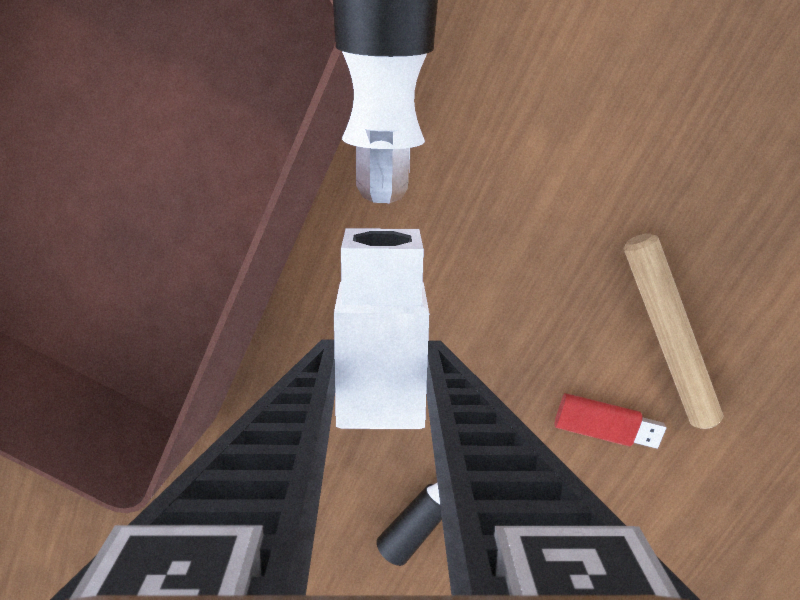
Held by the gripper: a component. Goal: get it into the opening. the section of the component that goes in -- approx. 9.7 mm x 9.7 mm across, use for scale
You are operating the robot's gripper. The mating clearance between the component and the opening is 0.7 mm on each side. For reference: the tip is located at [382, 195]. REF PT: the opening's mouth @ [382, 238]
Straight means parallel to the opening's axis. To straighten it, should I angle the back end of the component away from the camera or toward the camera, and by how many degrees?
Away from the camera, 11.7 degrees
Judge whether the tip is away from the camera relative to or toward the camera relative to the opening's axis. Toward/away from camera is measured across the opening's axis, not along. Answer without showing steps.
toward
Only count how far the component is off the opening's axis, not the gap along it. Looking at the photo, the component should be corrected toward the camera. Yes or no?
No
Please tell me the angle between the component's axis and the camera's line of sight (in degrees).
67.3°
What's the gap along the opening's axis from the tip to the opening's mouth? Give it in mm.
10.4 mm
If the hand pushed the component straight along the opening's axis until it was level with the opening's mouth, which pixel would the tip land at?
[382, 247]
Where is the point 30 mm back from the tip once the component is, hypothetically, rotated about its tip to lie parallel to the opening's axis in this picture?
[384, 25]
